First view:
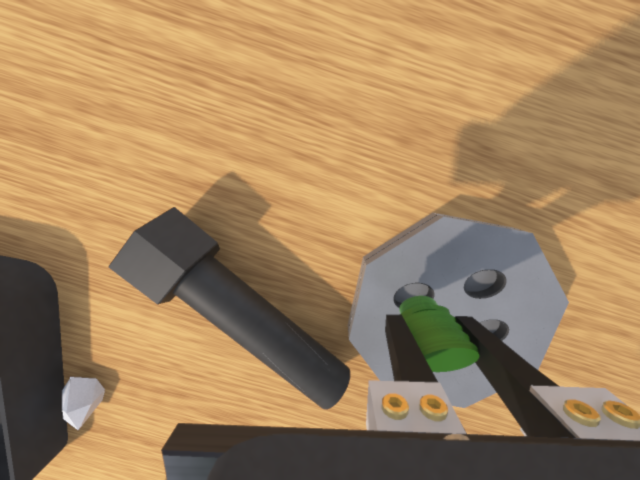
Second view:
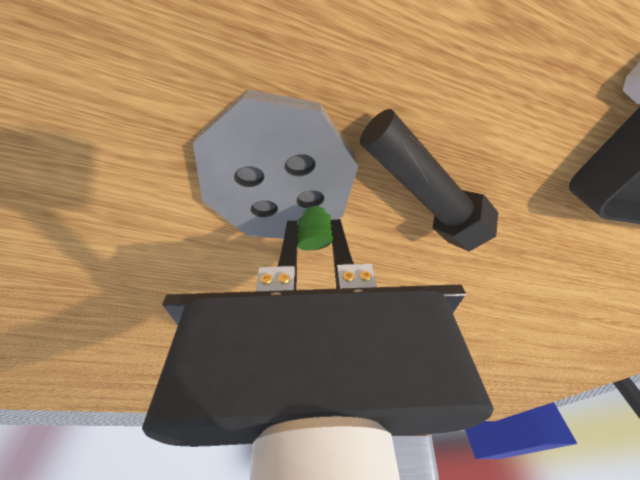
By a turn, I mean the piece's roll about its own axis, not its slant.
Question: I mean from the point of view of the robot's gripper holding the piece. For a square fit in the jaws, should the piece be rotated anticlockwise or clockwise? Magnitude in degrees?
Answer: Clockwise, 11°

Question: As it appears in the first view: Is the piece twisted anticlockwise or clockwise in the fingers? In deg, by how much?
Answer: Anticlockwise, 11°

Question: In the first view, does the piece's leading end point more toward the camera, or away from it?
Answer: Away

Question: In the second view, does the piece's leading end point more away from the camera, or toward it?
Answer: Away

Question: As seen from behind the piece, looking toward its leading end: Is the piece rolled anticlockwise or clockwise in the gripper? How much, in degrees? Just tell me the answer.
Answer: Anticlockwise, 11°
